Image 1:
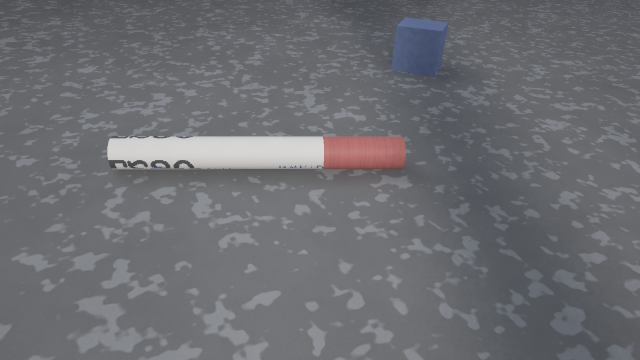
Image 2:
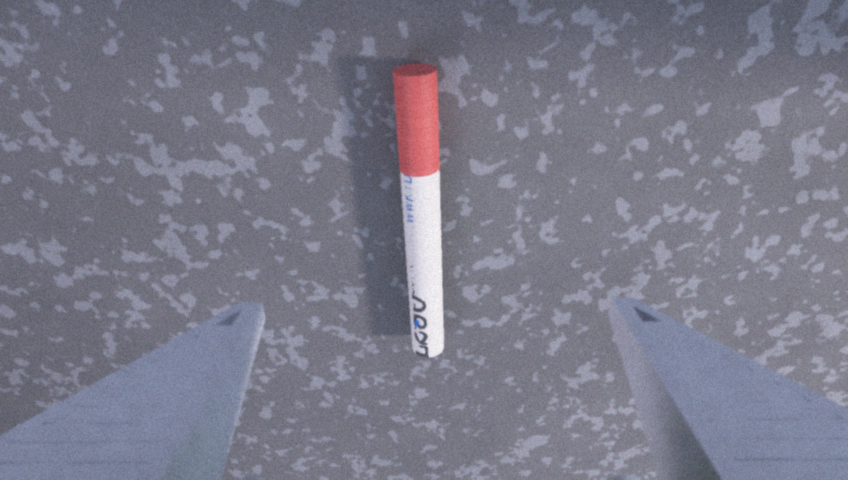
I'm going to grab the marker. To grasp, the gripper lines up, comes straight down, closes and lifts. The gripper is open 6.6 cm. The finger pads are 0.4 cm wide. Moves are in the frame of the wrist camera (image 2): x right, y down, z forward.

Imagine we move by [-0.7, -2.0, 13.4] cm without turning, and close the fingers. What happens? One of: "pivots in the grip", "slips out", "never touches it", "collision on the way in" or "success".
success

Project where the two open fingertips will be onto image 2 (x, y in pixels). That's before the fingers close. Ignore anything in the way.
[338, 224] and [489, 222]

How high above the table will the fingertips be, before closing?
0.7 cm

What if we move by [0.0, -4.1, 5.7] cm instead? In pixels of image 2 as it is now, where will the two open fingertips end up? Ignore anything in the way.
[320, 146] and [544, 142]

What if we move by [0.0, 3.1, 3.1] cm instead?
[300, 418] and [566, 416]

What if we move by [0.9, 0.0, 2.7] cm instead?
[331, 295] and [606, 292]
